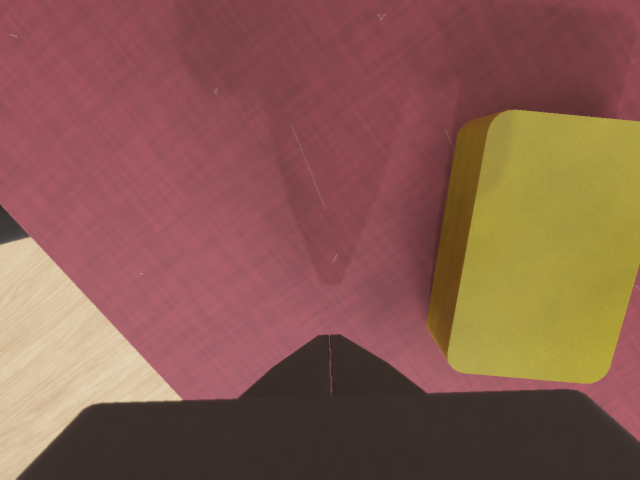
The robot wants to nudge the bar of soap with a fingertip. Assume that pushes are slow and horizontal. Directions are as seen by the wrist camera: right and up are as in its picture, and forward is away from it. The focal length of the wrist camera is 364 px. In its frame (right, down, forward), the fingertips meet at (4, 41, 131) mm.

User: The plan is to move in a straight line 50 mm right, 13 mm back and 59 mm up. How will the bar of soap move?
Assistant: It slides, and turns clockwise by about 15° (seen from above).
